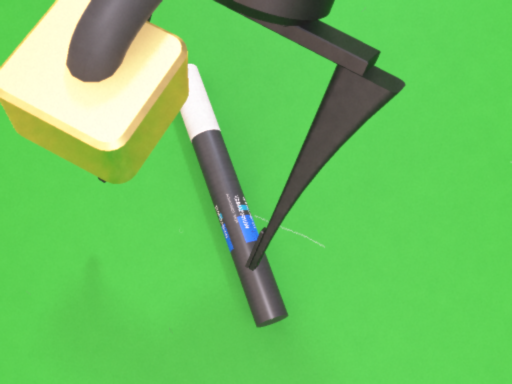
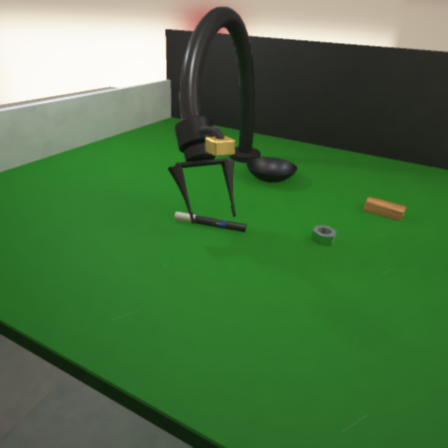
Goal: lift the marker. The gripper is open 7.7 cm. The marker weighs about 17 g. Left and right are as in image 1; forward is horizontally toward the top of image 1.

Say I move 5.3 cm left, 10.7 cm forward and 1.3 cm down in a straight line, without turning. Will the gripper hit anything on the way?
No.
